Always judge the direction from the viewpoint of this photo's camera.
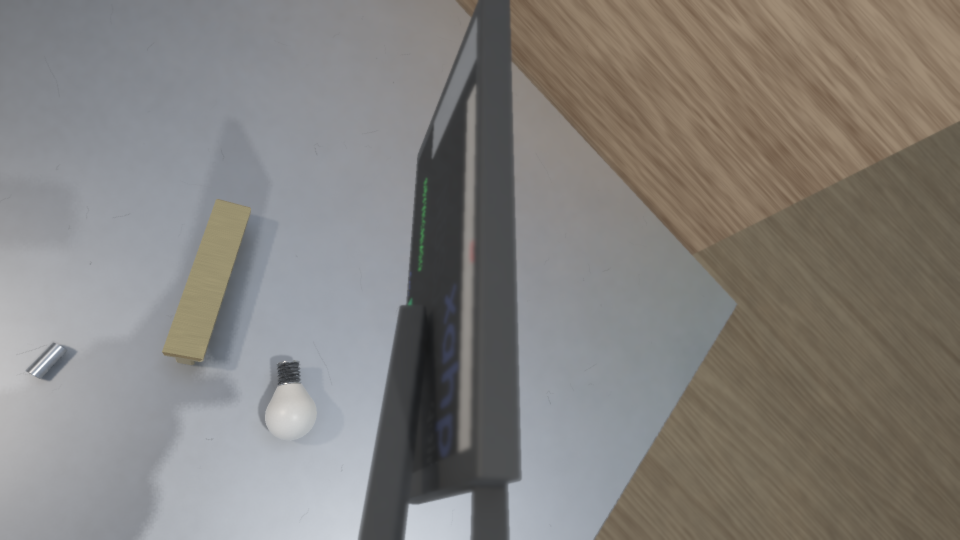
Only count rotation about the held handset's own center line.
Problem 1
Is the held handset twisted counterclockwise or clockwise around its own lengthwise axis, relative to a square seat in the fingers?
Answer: clockwise

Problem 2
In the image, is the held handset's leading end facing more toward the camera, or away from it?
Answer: away
